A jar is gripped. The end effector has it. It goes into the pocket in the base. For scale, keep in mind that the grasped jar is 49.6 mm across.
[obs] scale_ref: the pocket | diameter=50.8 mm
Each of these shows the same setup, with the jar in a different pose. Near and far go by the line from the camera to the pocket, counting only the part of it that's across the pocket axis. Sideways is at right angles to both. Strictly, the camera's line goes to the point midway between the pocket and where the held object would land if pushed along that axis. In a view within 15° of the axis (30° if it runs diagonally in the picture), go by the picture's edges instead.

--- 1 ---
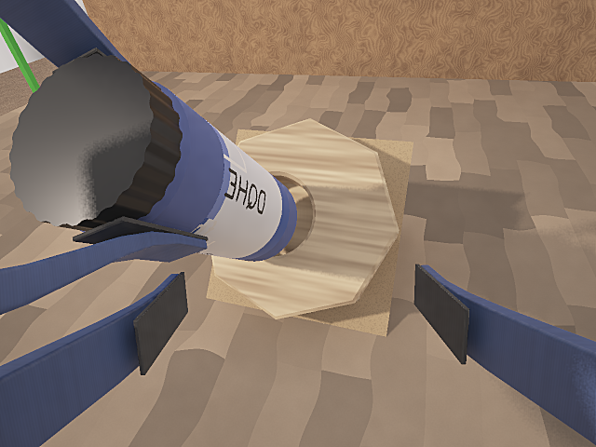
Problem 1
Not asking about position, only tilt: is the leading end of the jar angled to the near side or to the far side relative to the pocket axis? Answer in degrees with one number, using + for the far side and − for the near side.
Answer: -3.1
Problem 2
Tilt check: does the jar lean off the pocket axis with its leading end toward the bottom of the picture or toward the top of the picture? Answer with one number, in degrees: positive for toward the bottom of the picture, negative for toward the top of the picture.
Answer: 0.7
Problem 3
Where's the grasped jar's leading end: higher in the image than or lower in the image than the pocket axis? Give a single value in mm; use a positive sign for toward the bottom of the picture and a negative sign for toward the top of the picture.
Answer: 5.7
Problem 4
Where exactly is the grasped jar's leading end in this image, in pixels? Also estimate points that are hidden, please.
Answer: (257, 218)

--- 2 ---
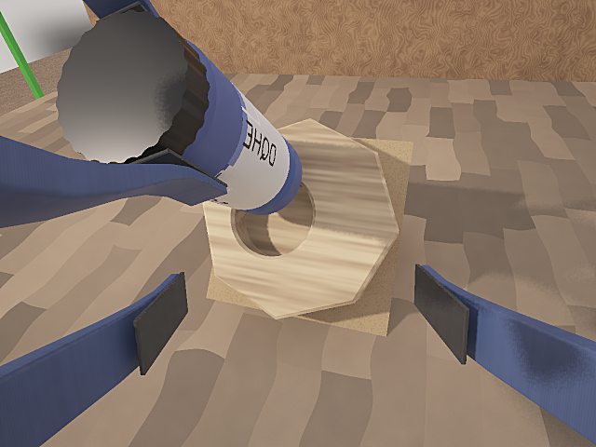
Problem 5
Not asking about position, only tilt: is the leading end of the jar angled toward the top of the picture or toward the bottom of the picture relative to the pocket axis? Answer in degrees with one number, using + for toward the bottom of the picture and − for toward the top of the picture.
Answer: -2.3
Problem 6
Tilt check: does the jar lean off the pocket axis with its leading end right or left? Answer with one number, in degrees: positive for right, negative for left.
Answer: 1.7
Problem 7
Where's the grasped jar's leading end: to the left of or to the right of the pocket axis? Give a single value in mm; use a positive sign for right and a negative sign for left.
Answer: -4.4
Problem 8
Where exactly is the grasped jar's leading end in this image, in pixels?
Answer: (264, 175)

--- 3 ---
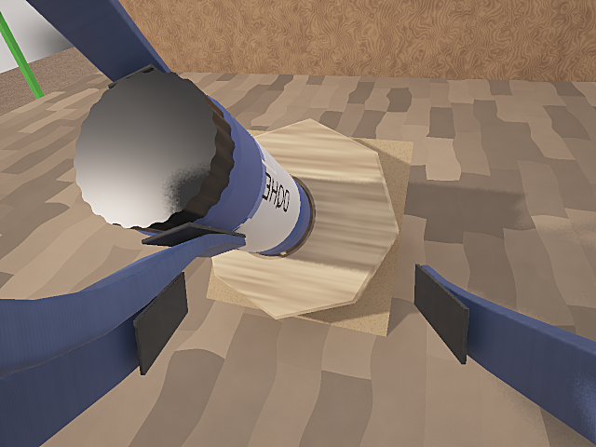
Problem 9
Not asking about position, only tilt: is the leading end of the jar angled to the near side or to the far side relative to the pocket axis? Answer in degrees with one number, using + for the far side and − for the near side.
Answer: 0.2
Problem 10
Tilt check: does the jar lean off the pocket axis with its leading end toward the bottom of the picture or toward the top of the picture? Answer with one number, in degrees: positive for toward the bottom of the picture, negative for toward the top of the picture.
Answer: 0.2
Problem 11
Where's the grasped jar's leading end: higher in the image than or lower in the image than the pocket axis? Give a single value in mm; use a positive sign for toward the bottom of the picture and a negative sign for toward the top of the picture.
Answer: -0.2
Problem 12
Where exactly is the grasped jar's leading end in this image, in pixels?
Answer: (271, 214)

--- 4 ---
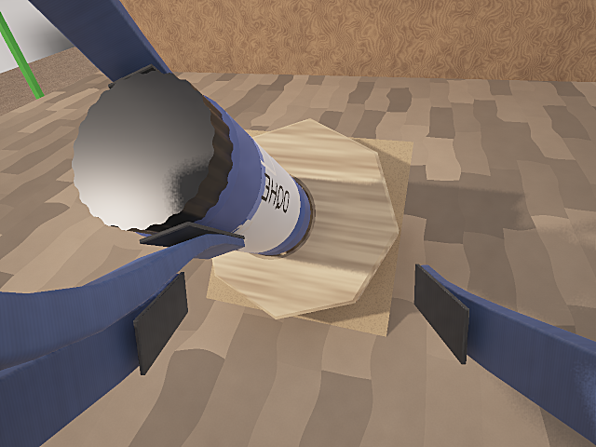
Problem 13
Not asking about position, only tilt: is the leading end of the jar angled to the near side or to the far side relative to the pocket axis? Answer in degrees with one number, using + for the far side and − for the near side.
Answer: 0.0
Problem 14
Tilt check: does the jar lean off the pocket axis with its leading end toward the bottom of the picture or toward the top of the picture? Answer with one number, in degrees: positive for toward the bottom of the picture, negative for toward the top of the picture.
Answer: 0.0
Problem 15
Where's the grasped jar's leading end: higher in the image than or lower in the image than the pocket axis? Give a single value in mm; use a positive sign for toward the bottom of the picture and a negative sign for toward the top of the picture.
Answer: 0.0
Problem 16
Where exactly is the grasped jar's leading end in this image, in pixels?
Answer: (271, 214)

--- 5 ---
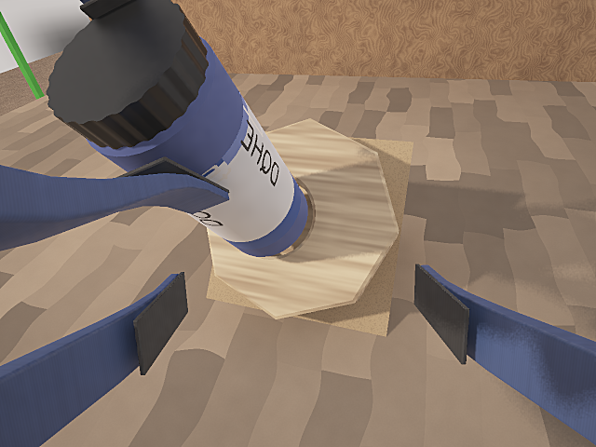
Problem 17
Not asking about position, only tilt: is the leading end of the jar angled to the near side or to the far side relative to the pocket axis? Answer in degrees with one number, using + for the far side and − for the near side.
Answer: -9.8
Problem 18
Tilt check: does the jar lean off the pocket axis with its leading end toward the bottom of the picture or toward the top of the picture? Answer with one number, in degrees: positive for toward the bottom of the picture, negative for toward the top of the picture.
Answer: 11.1
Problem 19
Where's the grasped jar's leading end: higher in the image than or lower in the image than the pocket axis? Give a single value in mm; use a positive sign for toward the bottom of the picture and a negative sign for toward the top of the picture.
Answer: 2.3
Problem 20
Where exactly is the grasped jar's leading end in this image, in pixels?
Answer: (267, 217)
